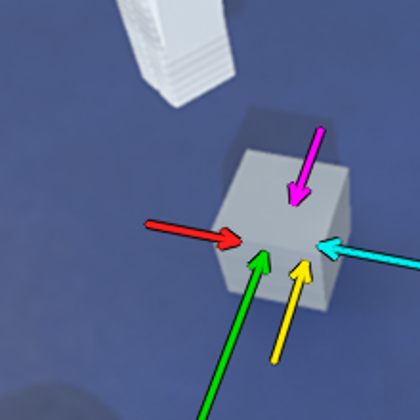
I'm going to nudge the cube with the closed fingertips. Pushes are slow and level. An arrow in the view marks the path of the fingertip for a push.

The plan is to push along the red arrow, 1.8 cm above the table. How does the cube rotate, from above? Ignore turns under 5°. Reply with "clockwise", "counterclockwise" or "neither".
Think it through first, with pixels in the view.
The push goes from (148, 224) to (237, 241).
In the view, it goes mostly right.
The center of mass is at (287, 231). Projected to the push's height, it's at (285, 220).
The push's line passes below the center of mass.
Pushing right, below the center of mass, turns it counterclockwise.
Answer: counterclockwise
